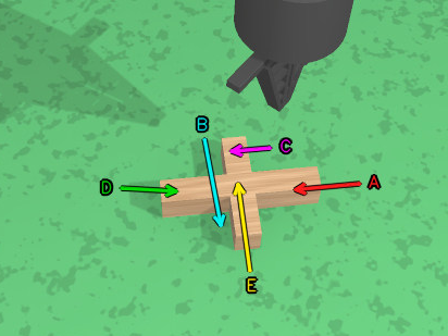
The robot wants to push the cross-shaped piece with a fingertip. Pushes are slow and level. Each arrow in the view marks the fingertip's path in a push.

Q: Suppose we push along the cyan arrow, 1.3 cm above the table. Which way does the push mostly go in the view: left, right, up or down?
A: down

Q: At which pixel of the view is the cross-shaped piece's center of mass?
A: (240, 191)

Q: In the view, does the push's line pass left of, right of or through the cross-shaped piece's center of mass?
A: Left of it

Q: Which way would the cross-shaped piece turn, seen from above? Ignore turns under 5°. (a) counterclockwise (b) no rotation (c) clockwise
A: a
